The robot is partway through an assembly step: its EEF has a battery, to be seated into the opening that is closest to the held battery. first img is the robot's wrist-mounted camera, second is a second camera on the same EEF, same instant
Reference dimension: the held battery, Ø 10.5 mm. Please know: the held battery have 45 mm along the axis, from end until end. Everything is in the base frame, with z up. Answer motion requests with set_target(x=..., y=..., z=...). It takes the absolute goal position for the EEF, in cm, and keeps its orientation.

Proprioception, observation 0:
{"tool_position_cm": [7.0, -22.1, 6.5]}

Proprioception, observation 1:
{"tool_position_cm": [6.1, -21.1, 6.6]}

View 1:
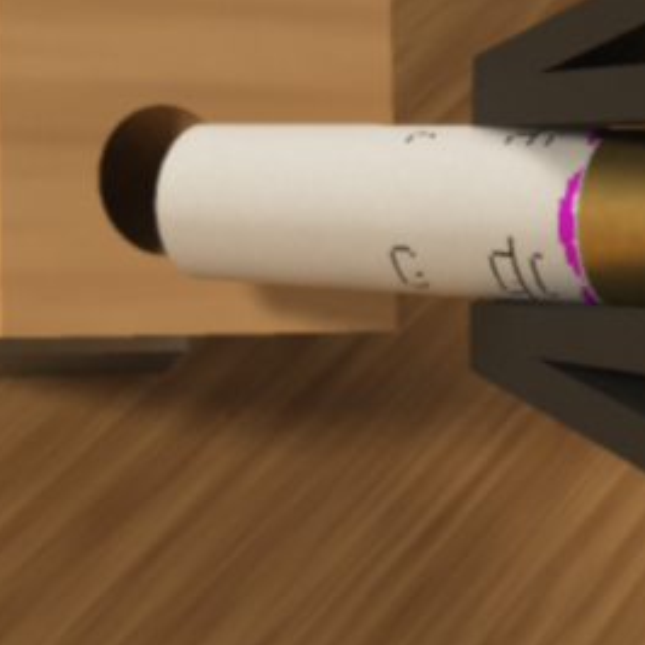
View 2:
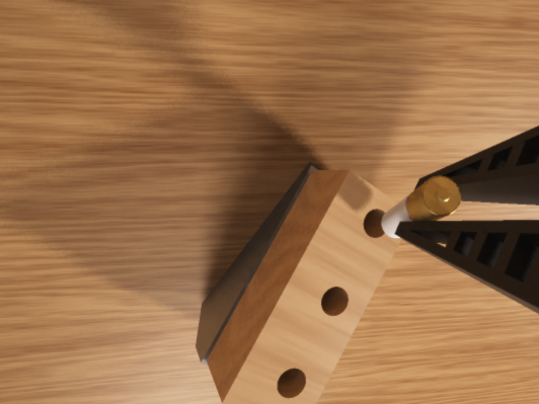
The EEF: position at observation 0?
[7.0, -22.1, 6.5]

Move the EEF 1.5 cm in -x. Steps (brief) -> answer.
Now at [6.1, -21.1, 6.6]
Move by [-1.5, 0.0, 0.0]
x: 6.1 - 1.5 = 4.6
y: -21.1 + 0.0 = -21.1
z: 6.6 + 0.0 = 6.6
Final answer: set_target(x=4.6, y=-21.1, z=6.6)
